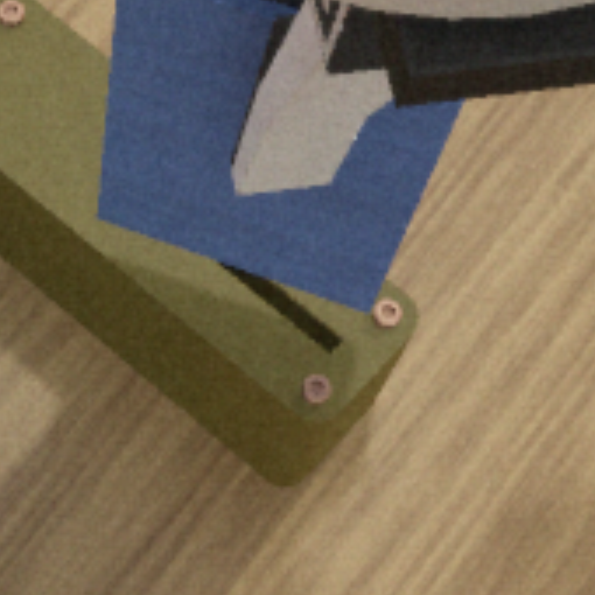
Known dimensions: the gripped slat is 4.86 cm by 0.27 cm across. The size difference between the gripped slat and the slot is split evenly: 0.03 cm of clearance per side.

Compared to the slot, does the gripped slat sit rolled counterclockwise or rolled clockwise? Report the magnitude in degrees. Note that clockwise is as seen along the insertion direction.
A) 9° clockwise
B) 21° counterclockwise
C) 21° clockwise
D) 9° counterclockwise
B

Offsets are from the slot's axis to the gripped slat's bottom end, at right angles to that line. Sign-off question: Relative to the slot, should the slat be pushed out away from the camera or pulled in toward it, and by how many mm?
Out away from the camera, 4.7 mm

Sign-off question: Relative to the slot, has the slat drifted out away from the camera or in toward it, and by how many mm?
In toward the camera, 4.7 mm

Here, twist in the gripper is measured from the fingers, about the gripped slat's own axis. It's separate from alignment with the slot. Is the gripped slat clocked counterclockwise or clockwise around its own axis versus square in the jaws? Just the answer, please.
Clockwise
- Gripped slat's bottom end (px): (233, 259)
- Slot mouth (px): (227, 258)
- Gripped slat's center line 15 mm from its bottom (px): (245, 213)
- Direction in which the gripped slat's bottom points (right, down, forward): [0.01, 0.31, 0.95]
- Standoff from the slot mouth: 9.1 mm
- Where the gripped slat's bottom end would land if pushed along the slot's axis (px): (227, 283)
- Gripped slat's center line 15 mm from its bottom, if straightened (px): (245, 217)
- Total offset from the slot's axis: 4.8 mm
